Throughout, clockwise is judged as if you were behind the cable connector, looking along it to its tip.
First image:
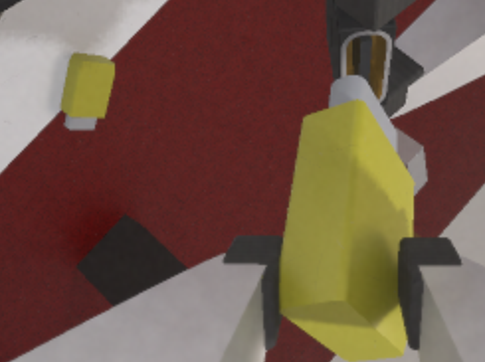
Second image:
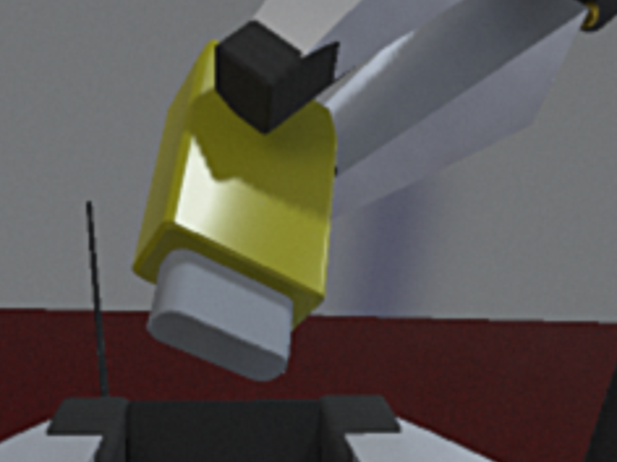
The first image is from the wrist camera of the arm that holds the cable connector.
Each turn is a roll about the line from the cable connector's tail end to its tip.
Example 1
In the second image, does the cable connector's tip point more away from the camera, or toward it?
toward
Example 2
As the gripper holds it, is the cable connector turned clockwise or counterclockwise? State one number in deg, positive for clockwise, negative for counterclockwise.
-28
